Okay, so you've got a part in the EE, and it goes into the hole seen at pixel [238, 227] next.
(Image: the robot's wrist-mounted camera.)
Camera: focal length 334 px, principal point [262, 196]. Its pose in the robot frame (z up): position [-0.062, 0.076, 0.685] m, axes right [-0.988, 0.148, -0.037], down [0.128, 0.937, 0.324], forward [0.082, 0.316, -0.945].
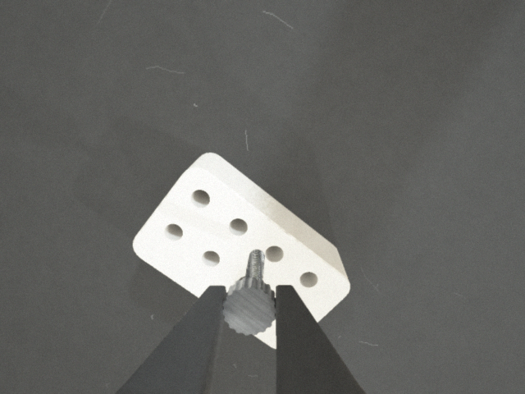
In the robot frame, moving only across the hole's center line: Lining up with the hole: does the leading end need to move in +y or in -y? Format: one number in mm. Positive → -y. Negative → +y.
+8.6

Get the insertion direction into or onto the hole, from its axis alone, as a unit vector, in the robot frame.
[0.00, 0.00, -1.00]

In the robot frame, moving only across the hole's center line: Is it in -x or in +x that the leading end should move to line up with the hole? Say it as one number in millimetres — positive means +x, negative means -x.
+6.5

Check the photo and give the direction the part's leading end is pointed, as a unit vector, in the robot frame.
[0.01, 0.10, -1.00]

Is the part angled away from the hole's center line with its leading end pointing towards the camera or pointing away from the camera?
away

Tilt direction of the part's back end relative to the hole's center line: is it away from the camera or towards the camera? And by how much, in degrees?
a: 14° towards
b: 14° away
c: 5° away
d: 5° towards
d

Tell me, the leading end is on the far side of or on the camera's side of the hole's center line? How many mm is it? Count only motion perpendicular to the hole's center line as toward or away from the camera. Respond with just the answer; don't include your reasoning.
6.1 mm to the far side

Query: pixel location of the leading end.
[256, 256]

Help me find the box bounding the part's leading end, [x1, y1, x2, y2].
[249, 248, 264, 263]

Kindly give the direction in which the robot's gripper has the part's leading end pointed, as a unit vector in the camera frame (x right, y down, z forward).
[0.04, -0.23, 0.97]

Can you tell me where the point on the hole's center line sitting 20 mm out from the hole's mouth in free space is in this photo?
[231, 251]

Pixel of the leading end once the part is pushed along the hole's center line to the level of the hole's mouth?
[258, 245]
